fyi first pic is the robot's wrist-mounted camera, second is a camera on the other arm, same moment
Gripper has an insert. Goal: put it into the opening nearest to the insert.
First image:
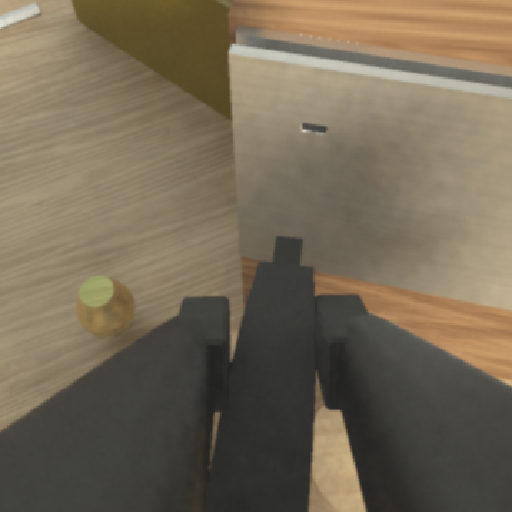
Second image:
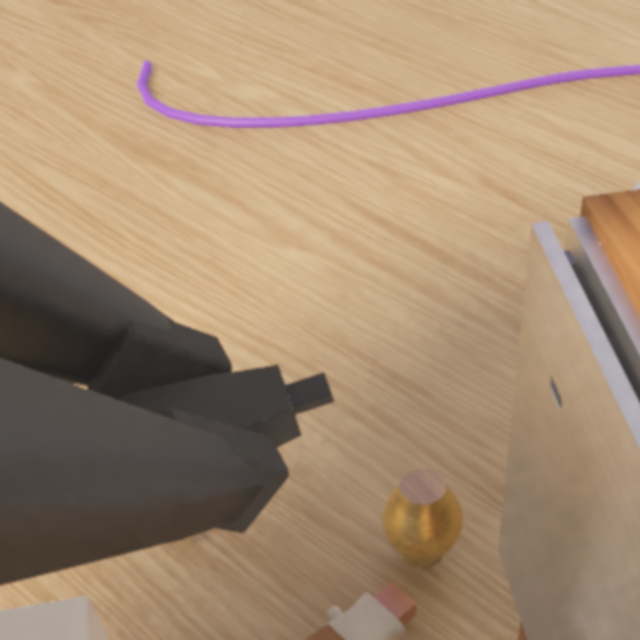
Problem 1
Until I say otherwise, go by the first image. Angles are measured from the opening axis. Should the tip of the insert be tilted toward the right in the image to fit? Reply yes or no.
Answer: yes
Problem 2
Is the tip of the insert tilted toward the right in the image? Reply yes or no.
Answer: no
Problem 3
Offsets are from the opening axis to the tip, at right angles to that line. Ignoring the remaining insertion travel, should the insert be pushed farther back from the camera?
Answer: Yes.
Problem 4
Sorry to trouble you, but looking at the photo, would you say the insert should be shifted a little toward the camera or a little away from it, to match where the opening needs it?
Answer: away
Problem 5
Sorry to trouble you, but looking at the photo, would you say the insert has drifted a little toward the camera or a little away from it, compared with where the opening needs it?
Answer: toward
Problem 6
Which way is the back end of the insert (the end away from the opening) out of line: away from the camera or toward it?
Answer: Away from the camera
